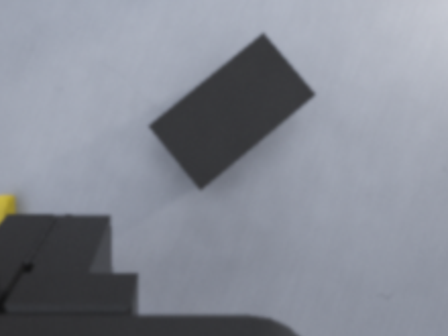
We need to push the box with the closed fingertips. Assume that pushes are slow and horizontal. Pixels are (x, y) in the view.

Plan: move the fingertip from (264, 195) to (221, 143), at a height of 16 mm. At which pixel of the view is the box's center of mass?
(228, 115)

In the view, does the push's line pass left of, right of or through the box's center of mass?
Left of it

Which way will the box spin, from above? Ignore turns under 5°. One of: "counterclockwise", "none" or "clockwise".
clockwise
